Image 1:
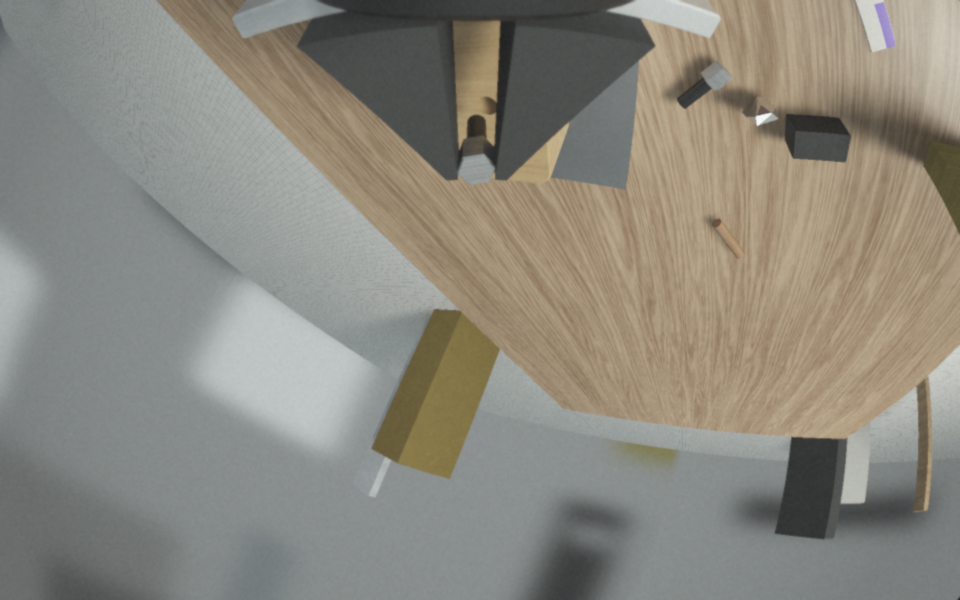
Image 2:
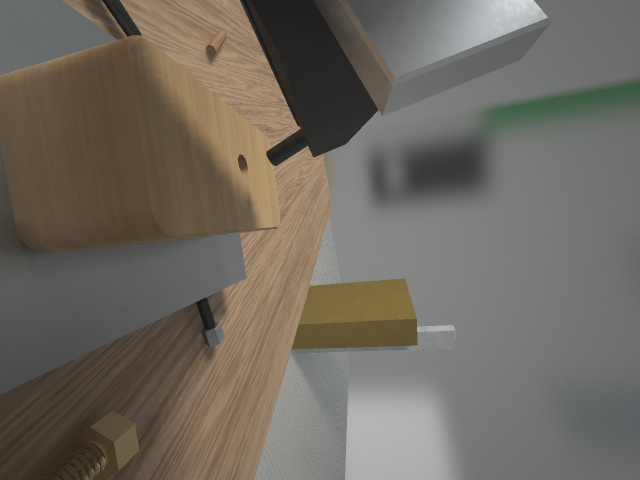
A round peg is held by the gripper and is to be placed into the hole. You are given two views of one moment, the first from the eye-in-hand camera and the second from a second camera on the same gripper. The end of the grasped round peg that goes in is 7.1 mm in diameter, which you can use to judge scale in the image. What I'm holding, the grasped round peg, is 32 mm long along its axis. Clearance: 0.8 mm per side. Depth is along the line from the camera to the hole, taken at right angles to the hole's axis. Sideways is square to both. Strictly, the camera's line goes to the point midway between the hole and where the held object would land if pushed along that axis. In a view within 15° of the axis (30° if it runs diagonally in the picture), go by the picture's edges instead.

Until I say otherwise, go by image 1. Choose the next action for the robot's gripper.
Swing the round peg's back end 15° left and 16° away from the camera, pivoting on its tip. Then guide it straight in.

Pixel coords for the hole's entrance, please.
[487, 105]

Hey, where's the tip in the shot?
[476, 122]

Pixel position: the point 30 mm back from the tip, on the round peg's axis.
[476, 167]

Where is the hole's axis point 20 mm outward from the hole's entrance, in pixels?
[468, 132]

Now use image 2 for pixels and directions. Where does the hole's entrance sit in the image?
[243, 164]

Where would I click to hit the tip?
[270, 159]

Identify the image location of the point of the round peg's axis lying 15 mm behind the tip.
[300, 139]

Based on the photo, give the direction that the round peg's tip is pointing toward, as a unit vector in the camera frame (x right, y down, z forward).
[-0.85, 0.46, 0.24]

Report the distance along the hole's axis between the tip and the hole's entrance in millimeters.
12.5 mm

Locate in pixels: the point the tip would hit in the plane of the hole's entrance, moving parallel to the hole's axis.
[243, 164]

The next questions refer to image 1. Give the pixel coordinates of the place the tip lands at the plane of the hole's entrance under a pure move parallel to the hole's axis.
[487, 105]
